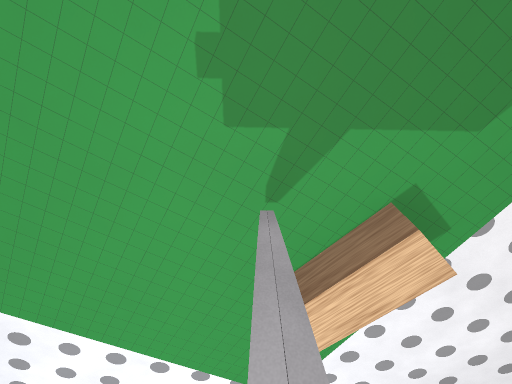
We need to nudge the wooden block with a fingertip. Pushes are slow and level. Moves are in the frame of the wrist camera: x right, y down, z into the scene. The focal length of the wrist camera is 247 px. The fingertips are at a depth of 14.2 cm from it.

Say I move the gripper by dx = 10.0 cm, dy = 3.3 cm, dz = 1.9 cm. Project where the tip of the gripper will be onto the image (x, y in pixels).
(418, 265)

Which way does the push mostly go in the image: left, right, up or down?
right

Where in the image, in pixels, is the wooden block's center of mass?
(347, 285)

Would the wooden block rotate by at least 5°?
Yes
